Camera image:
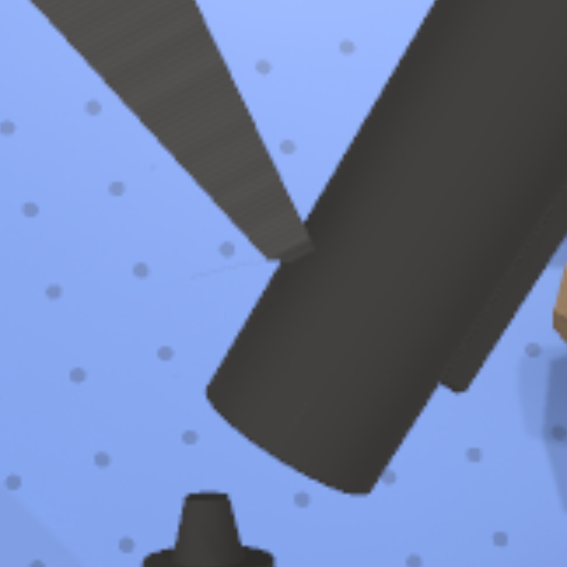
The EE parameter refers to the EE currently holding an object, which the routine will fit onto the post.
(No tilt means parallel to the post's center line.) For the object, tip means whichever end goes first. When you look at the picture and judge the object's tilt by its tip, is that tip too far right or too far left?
The tip is too far left.

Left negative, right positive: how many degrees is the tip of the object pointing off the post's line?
-32°

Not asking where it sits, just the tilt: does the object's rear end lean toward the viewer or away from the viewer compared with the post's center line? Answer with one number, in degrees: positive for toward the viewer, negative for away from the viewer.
4

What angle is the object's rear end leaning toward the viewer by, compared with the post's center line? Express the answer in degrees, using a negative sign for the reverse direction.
4

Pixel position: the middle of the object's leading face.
(287, 442)

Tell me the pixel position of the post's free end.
(206, 496)

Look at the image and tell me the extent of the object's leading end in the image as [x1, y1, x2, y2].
[204, 389, 369, 497]

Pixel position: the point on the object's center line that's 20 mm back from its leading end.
(412, 238)

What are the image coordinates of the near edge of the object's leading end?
(286, 466)

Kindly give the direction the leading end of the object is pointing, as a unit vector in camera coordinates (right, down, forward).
[-0.51, 0.79, 0.34]

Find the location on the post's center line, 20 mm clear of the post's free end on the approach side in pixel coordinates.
(200, 259)

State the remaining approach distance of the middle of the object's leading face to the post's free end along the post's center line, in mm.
4.5 mm

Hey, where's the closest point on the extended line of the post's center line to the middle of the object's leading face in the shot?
(205, 445)

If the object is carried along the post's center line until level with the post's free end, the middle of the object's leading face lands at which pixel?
(288, 494)

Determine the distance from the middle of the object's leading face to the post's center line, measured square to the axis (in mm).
7.1
